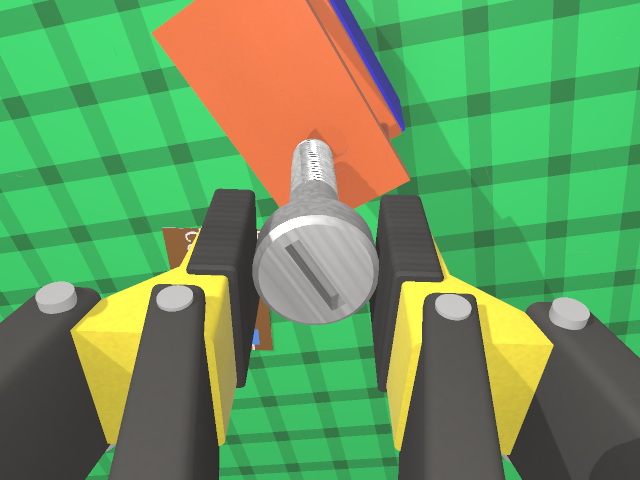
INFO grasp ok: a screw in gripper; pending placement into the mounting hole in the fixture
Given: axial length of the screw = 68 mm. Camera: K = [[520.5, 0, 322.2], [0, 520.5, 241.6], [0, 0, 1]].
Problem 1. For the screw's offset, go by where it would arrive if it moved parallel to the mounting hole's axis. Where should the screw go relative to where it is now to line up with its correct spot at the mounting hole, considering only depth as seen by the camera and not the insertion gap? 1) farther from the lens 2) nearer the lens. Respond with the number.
2

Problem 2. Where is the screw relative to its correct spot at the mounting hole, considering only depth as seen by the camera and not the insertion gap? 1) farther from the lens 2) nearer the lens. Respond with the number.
1

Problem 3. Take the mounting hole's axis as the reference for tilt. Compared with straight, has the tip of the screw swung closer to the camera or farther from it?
farther

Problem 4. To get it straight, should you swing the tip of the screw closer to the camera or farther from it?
closer

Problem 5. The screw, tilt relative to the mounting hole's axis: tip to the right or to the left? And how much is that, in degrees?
4° left

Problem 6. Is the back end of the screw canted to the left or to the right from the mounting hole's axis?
Right

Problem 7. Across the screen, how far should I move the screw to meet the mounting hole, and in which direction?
3.5 mm to the right

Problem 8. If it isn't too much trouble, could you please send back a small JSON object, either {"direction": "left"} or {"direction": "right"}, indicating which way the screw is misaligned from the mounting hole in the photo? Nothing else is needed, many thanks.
{"direction": "left"}
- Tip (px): [312, 157]
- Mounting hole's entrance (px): [327, 145]
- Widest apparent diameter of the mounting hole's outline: 42 px
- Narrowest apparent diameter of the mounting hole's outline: 39 px
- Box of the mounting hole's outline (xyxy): [306, 125, 348, 164]
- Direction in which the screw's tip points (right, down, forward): [-0.03, -0.45, 0.89]
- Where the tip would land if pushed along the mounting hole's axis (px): [314, 149]
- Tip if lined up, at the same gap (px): [325, 153]
